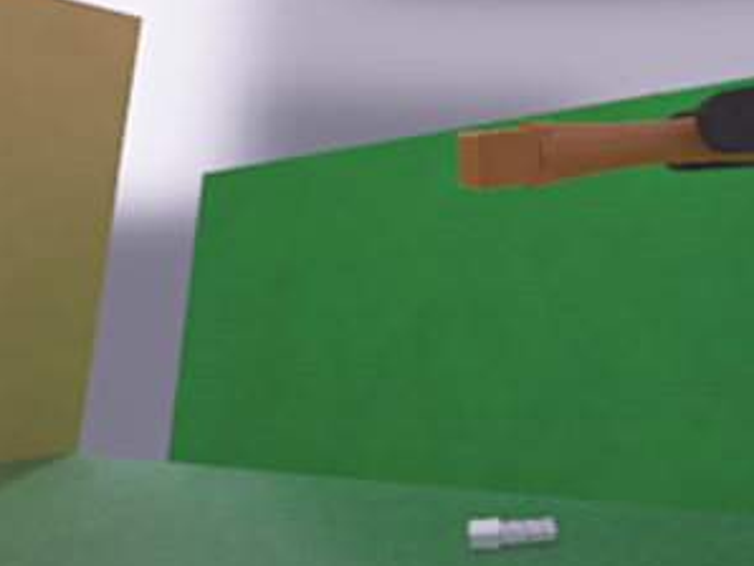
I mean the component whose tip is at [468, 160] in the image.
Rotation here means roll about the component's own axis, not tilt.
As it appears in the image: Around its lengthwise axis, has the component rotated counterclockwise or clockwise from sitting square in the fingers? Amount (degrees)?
clockwise, 16°
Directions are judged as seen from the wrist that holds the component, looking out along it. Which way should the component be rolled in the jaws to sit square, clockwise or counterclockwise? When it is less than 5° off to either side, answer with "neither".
clockwise
